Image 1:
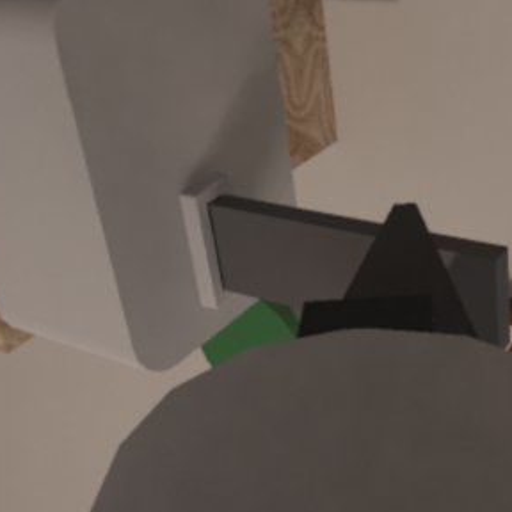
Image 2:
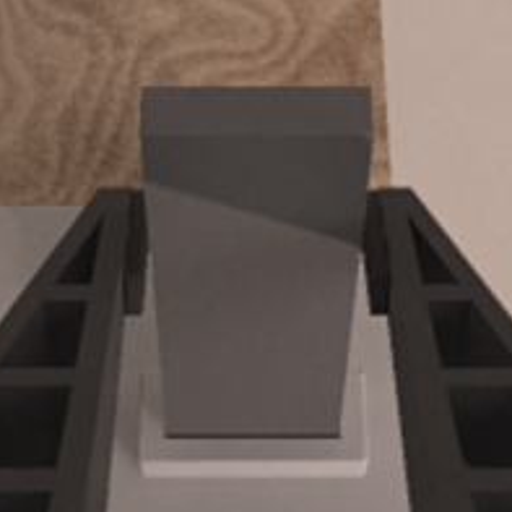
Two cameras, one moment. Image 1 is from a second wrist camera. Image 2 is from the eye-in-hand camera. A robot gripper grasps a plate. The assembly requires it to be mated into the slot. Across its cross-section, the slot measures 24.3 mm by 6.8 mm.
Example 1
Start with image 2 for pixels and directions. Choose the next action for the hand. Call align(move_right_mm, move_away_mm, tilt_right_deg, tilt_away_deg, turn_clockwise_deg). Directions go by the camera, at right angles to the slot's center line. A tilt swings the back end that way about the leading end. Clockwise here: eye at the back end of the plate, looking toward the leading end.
align(0.0, 0.0, 0, 0, 0)
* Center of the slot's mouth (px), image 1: (224, 242)
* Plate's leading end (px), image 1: (225, 242)
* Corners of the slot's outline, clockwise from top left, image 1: (206, 203), (224, 192), (240, 278), (223, 291)
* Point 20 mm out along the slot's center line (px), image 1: (290, 257)
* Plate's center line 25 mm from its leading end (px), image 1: (308, 261)
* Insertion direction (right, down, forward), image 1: [-0.88, -0.15, 0.46]
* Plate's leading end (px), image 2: (252, 414)
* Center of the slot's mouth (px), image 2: (252, 415)
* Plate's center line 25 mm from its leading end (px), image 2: (253, 330)
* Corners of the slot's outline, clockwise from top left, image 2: (165, 392), (339, 392), (341, 438), (164, 438)
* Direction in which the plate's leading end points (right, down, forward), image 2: [0.00, 0.58, 0.81]
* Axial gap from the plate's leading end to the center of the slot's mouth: 0.4 mm
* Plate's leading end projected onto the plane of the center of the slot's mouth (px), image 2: (252, 415)
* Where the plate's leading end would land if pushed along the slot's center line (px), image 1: (224, 242)
